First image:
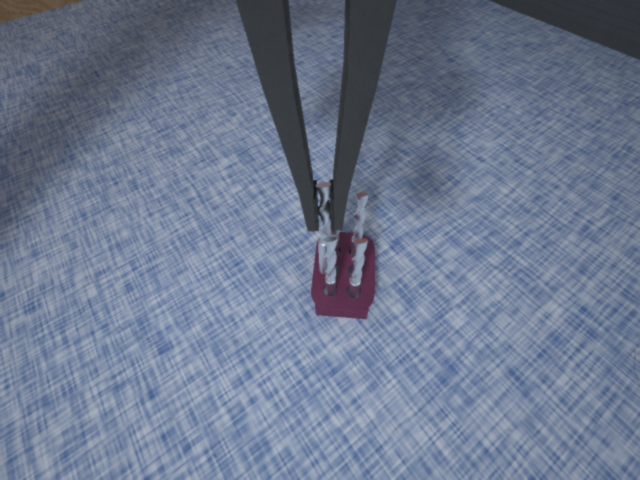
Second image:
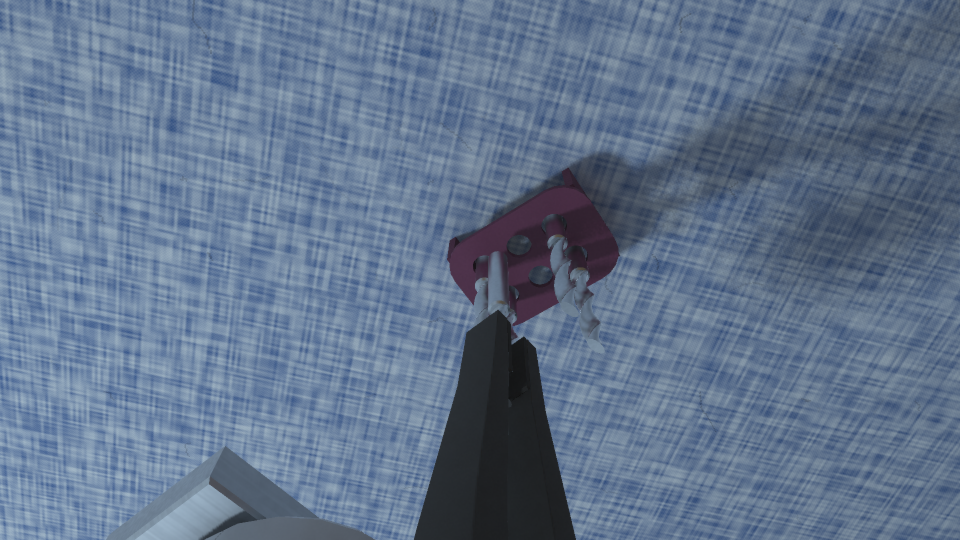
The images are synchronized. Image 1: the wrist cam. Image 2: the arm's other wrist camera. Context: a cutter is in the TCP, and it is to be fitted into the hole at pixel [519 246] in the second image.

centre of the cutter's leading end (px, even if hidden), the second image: (497, 259)
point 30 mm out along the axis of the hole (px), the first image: (332, 245)
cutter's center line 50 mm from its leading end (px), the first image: (324, 225)
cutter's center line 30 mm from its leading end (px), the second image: (498, 301)
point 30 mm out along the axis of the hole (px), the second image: (521, 285)
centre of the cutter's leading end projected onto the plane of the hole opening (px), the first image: (325, 277)
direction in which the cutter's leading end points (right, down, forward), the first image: [0.02, 0.55, 0.84]
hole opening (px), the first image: (332, 268)

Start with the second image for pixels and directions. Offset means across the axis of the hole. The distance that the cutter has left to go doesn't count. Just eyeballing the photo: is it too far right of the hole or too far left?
It's too far left.

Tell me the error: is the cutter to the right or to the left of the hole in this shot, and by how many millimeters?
To the left, 8 millimeters

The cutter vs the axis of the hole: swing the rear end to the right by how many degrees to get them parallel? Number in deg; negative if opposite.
0
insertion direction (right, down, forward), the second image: [0.02, -0.46, 0.89]
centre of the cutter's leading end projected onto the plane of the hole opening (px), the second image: (497, 246)
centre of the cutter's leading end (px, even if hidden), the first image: (324, 270)

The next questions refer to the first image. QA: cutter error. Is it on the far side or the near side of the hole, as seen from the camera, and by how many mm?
Near side, 6 mm

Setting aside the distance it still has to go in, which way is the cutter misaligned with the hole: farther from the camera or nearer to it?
Nearer
